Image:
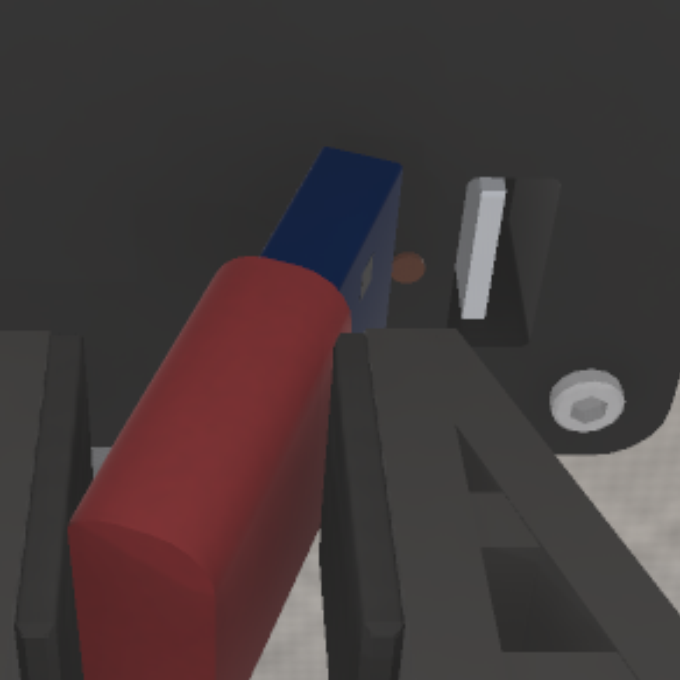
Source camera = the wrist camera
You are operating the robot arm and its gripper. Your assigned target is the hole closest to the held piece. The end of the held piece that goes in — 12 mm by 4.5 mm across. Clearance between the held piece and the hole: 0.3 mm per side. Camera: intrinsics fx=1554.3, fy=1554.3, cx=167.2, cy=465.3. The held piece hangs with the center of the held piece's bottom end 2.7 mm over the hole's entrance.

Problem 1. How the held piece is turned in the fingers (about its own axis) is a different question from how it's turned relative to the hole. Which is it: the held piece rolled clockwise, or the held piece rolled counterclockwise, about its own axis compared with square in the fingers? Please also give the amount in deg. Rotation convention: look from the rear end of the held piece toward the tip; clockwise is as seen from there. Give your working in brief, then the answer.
Across its tip, its midline runs from (317, 231) to (395, 250)
Square in the fingers, that would run from (317, 231) to (395, 250)
So it's rolled about 0°
Final answer: 0 deg
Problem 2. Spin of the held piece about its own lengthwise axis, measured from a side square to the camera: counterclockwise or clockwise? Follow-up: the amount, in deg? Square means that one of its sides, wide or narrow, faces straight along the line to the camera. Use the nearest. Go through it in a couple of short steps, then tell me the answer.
Across its tip, its midline runs from (317, 231) to (395, 250)
Square to the camera, that would run from (319, 222) to (392, 259)
So it's rolled about 18° counterclockwise
Final answer: 18 deg counterclockwise
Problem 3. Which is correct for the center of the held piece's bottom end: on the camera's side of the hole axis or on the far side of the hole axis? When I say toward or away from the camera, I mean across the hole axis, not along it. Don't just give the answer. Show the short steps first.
Tip at (356, 240), hole at (500, 266)
Gap along the axis ≈ 2.7 mm
Pushed straight in, it lands at (354, 211)
Its miss has a component of 74.3 px towards the camera
Scale that way ≈ 13.62 px/mm
Offset = 74.3 / 13.62 = 5.5 mm
Final answer: Camera's side
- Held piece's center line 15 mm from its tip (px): (260, 423)
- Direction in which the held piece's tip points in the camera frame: [0.39, -0.69, 0.61]
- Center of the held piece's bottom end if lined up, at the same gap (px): (504, 296)
